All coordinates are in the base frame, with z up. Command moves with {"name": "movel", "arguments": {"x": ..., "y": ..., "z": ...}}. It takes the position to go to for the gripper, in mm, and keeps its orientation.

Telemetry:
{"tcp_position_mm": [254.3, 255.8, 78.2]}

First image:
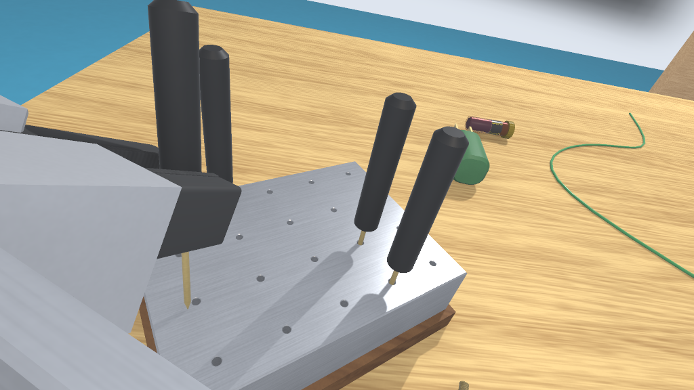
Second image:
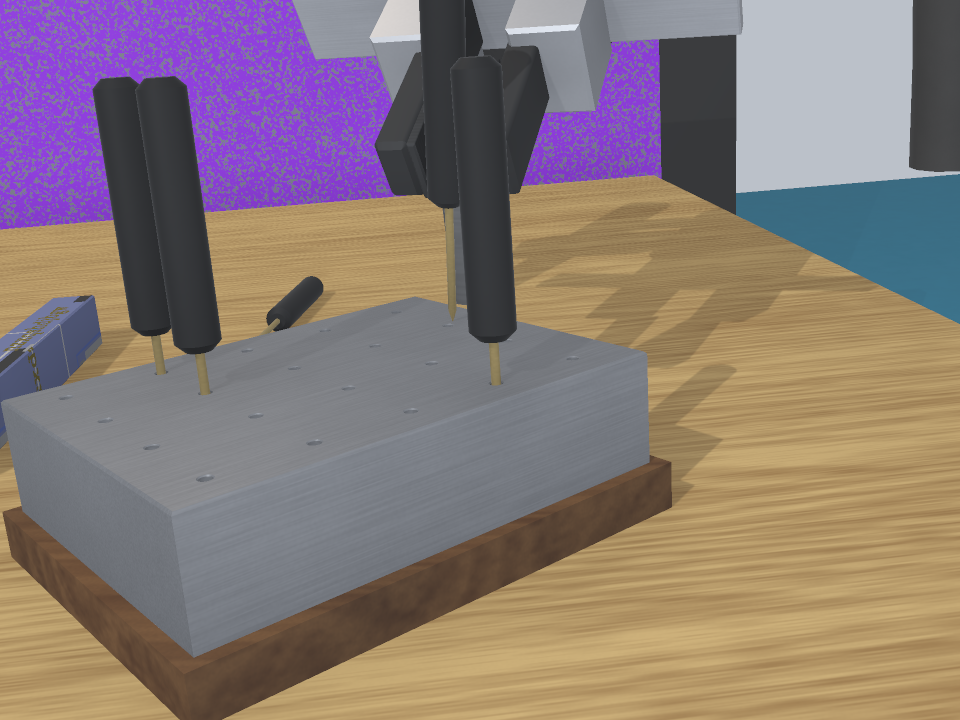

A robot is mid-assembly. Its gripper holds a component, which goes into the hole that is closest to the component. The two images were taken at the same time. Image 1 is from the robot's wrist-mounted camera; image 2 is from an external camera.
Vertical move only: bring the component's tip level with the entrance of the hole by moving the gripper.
{"name": "movel", "arguments": {"x": 254.3, "y": 255.8, "z": 78.0}}
